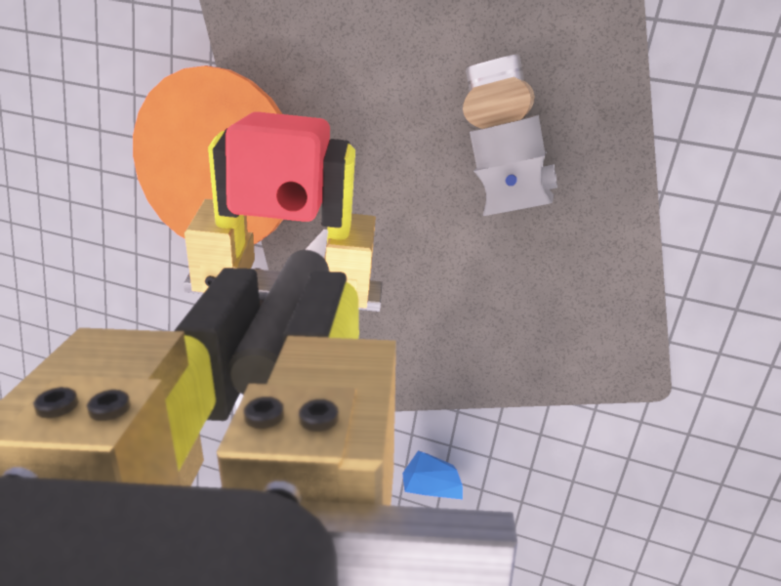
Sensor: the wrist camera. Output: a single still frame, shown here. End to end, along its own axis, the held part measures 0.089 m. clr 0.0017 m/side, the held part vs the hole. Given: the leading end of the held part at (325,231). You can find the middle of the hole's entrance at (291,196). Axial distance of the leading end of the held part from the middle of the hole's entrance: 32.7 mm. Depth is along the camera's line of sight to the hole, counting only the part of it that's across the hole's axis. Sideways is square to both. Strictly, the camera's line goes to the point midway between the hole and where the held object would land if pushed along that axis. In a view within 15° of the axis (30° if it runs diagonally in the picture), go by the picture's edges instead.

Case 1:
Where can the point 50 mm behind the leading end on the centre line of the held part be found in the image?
(295,295)
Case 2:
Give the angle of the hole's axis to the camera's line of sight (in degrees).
18°
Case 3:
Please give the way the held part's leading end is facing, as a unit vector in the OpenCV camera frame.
[0.06, -0.43, 0.90]
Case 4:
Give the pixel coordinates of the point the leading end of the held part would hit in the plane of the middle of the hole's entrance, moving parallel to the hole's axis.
(335,204)
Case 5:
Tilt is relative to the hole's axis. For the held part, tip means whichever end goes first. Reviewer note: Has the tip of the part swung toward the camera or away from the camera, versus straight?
The tip has swung 2° toward the camera.
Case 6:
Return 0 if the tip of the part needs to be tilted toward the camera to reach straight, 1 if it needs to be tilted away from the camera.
1
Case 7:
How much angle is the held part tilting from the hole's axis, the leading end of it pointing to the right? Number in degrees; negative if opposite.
+2
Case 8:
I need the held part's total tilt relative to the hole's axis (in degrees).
3°
